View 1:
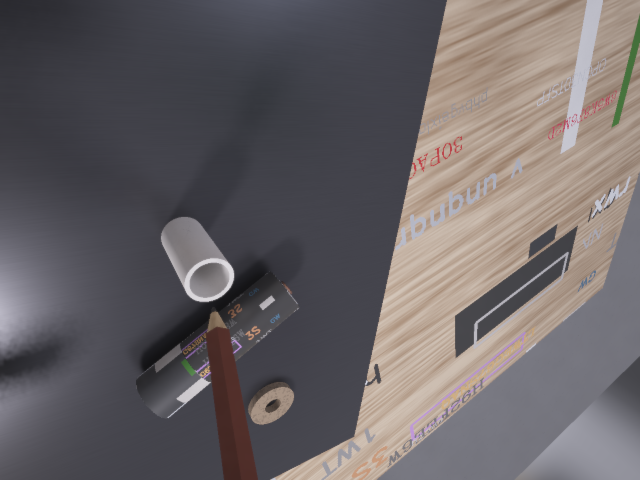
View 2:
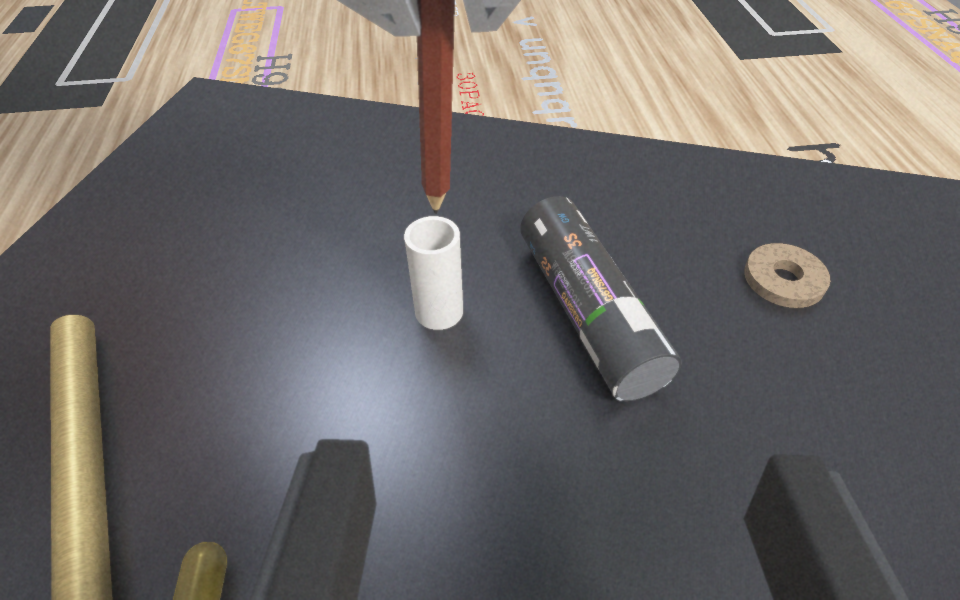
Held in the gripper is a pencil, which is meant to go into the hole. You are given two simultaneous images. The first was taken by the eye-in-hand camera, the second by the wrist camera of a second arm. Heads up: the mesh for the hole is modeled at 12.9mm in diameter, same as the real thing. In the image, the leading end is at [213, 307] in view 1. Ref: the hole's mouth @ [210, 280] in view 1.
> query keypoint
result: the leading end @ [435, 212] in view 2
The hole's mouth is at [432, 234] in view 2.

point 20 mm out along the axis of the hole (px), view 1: [232, 316]
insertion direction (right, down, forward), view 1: [-0.52, -0.42, 0.74]
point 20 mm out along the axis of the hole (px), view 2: [426, 178]
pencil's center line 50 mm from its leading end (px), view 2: [435, 61]
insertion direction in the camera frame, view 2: [0.01, 0.66, 0.75]
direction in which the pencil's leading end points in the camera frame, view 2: [-0.06, 0.47, 0.88]
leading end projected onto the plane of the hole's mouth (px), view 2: [438, 241]
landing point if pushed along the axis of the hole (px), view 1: [202, 288]
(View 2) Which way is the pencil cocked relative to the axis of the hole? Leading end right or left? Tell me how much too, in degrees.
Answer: left, 2.7 degrees
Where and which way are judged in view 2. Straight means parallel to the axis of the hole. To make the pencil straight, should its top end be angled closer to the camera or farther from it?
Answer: It should be angled farther from the camera.
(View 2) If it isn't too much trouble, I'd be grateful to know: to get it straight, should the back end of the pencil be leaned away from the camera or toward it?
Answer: Away
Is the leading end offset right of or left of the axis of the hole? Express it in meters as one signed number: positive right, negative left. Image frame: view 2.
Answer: 0.0016
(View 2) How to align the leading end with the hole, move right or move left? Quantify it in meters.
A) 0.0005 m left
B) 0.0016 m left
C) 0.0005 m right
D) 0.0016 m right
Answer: B
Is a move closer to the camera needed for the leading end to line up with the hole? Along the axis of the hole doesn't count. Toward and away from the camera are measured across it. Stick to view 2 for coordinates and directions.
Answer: no
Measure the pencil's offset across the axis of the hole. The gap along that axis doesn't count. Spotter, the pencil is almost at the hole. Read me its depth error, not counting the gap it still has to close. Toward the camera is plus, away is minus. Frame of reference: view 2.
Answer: +3.1 mm
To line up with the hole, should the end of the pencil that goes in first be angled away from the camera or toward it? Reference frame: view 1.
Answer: away
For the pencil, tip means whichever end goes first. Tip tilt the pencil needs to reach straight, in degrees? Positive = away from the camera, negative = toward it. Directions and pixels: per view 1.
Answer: +2.3°
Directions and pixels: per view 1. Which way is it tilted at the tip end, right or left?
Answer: right
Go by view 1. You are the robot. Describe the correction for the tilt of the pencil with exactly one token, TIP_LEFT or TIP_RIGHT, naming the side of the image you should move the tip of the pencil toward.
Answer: TIP_LEFT
